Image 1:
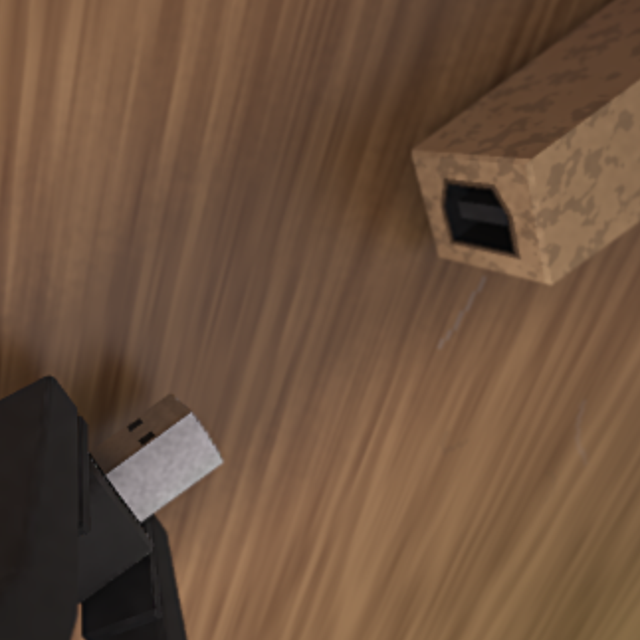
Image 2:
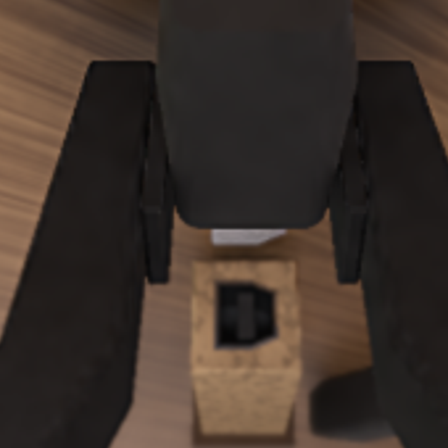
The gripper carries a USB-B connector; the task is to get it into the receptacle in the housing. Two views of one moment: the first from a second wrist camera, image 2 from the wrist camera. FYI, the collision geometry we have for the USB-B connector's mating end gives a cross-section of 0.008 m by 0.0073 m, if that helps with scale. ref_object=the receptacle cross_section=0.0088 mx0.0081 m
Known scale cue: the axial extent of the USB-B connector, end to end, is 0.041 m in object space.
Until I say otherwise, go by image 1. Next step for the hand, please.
It's lined up and straight, so slide it straight in.
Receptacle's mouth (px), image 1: [476, 217]
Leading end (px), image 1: [195, 423]
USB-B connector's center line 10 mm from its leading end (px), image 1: [125, 475]
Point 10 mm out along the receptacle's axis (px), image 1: [403, 270]
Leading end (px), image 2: [249, 207]
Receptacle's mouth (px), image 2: [245, 314]
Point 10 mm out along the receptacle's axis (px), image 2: [246, 292]
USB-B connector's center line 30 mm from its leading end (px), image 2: [254, 49]
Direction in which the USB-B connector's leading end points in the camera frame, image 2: [0.00, 0.53, 0.85]
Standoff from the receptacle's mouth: 39.2 mm
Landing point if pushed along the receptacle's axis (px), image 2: [245, 314]
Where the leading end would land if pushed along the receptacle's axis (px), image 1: [476, 217]
